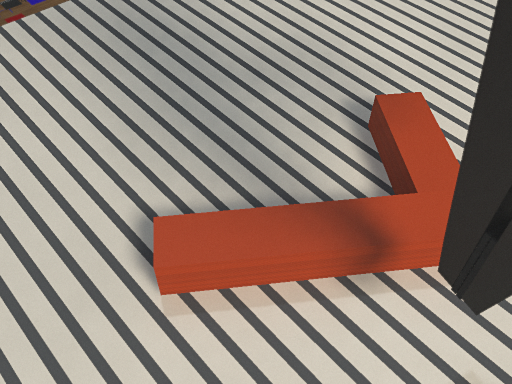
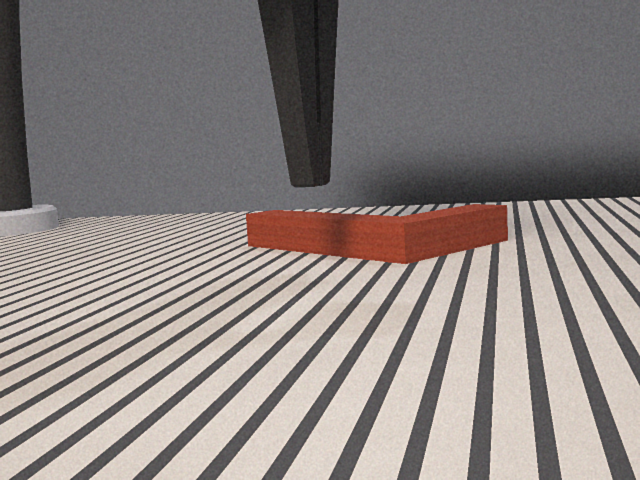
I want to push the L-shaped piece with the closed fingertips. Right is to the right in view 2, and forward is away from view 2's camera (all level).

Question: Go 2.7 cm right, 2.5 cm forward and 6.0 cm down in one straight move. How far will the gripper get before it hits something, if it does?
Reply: About 4.0 cm
